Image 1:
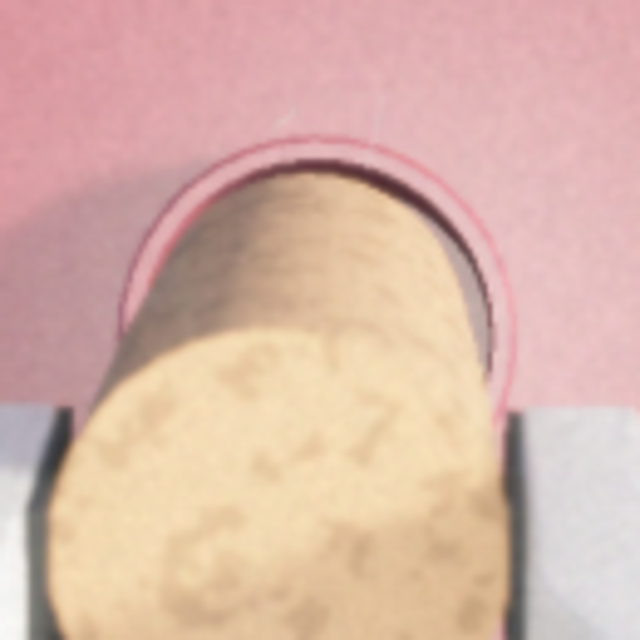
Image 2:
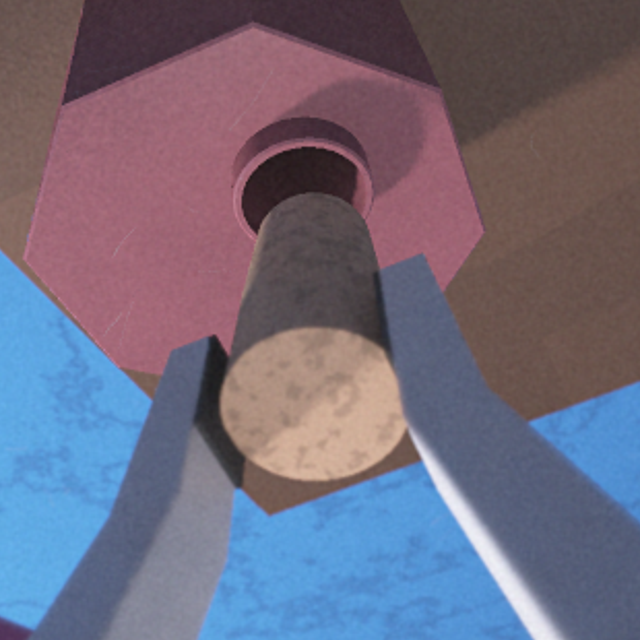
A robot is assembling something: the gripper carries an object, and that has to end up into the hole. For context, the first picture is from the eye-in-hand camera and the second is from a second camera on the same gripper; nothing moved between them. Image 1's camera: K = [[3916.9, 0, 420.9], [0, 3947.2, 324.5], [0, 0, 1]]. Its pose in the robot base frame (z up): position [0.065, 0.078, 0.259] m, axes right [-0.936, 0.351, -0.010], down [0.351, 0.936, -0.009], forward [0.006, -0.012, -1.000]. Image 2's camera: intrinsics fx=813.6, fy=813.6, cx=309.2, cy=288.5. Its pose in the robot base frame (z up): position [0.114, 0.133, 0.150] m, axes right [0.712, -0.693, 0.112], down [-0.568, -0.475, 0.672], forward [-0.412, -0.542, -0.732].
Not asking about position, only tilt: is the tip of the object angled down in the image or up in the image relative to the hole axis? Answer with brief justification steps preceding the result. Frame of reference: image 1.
Tip at (307, 330)
30 mm back along its center line: (285, 507)
If it were straight, that would be at (279, 325)
The difference has a component of 182.5 px down in the image
At about 23.84 px/mm, that's 182.5 / 23.84 = 7.7 mm
Its back end leans asin(7.7 / 30) = 15° that way, so its tip points up in the image
Answer: up

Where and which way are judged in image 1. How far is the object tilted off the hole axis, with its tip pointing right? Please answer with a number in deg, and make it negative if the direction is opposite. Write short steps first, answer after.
Tip at (307, 330)
30 mm back along its center line: (285, 507)
If it were straight, that would be at (279, 325)
The difference has a component of 5.3 px right
At about 23.64 px/mm, that's 5.3 / 23.64 = 0.2 mm
Its back end leans asin(0.2 / 30) = 0° that way
Answer: 0
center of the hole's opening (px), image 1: (316, 337)
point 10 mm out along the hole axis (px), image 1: (309, 336)
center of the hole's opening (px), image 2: (304, 200)
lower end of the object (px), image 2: (314, 245)
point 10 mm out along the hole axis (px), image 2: (312, 243)
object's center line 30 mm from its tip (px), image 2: (315, 370)
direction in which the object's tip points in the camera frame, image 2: [0.00, -0.49, 0.87]
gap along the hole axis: 10.3 mm
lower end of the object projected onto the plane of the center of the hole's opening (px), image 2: (305, 201)
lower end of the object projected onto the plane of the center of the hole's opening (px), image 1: (314, 332)

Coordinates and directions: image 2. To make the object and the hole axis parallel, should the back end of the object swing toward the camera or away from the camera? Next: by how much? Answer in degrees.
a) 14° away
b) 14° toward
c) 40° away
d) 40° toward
a

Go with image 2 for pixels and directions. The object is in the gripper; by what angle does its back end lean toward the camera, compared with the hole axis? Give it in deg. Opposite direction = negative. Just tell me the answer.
14

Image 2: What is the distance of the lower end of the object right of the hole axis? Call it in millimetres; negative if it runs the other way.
0.2

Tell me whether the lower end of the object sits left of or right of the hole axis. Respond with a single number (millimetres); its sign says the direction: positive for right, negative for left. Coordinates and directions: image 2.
0.2
